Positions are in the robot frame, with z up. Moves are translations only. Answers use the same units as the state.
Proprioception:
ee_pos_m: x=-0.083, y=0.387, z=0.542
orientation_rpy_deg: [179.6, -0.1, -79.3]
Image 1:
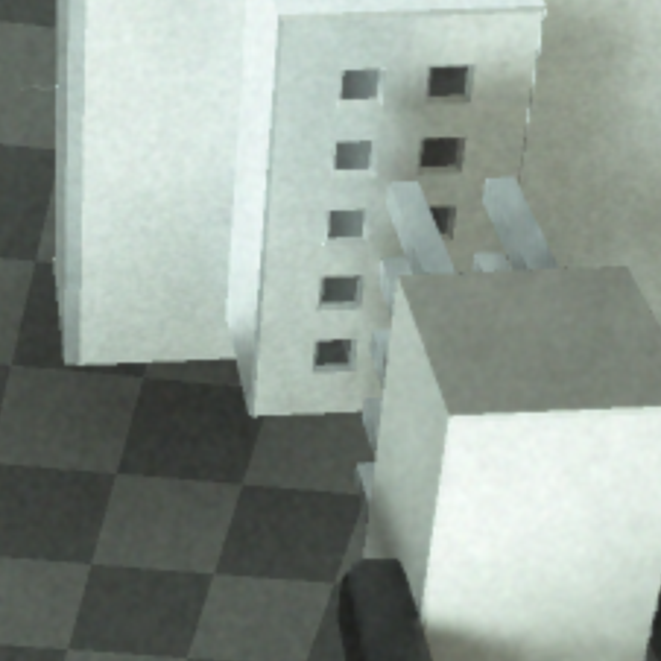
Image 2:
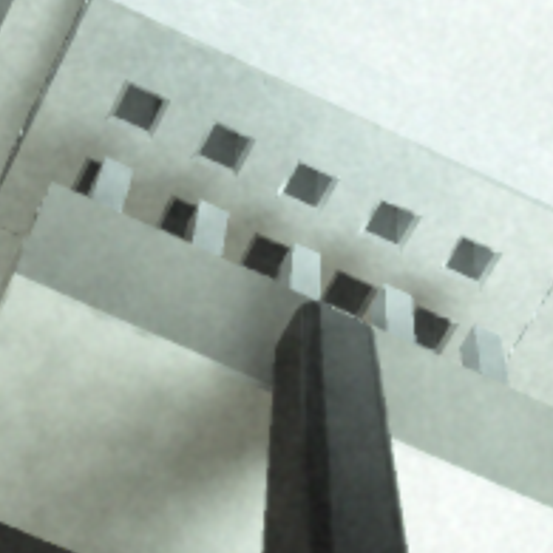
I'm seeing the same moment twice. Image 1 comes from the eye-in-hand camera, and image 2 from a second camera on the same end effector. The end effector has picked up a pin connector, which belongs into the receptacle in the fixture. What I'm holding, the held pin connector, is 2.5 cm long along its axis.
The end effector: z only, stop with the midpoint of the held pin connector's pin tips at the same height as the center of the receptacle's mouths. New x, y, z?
x=-0.083, y=0.387, z=0.530
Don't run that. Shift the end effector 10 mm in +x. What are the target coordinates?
x=-0.073, y=0.387, z=0.542
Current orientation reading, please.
[179.6, -0.1, -79.3]
